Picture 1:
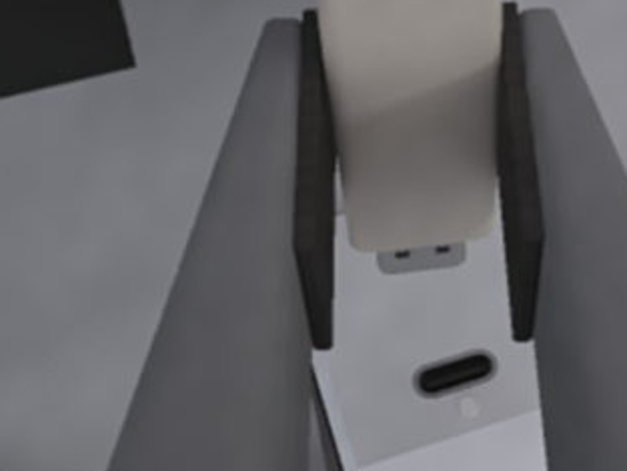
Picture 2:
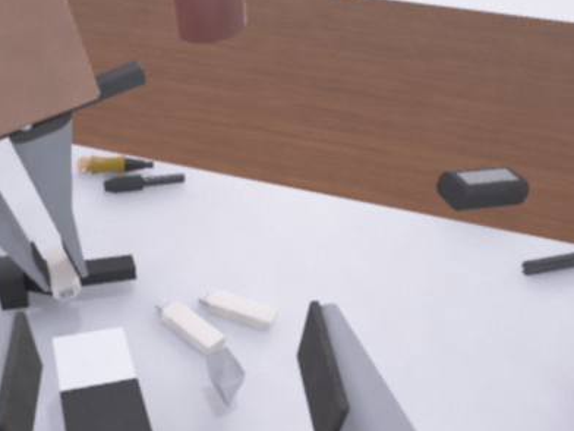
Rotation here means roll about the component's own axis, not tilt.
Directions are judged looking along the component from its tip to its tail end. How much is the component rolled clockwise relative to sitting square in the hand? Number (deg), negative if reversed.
5

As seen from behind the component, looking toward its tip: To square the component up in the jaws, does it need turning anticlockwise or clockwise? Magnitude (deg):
5° clockwise

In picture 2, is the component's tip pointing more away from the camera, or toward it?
Toward

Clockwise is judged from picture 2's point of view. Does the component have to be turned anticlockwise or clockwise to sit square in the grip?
Anticlockwise
